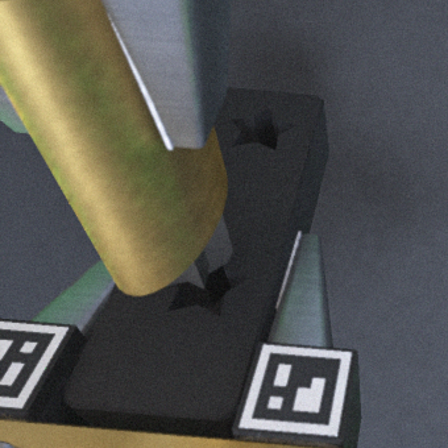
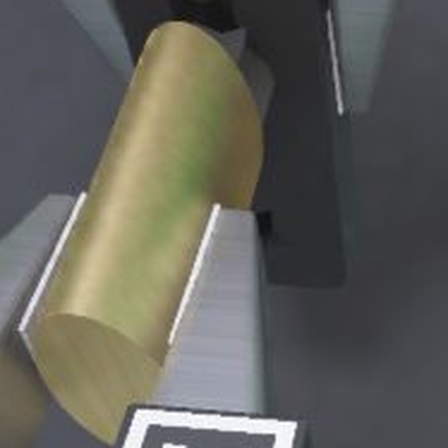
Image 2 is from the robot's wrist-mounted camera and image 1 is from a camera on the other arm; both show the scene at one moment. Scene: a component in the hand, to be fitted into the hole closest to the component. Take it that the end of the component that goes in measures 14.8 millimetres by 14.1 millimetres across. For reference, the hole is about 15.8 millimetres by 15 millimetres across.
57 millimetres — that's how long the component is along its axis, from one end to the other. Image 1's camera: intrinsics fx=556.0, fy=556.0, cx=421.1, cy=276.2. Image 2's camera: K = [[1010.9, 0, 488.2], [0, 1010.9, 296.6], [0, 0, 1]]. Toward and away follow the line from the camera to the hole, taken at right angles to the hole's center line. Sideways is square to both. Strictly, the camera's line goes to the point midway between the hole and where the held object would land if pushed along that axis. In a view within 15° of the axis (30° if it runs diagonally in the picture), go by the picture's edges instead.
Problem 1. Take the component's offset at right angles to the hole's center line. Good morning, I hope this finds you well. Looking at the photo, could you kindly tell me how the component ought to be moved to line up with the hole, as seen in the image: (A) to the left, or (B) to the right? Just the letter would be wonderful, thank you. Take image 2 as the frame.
A
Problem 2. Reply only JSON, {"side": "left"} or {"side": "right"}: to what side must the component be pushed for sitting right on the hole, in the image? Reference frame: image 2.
{"side": "left"}
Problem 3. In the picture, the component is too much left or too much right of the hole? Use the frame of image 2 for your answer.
Too much right
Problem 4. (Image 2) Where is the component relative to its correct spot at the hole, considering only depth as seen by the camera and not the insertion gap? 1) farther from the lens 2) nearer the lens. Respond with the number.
1
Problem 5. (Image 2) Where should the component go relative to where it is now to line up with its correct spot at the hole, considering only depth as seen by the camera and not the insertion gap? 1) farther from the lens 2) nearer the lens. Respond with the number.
2
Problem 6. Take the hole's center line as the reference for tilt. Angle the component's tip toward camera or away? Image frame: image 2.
away
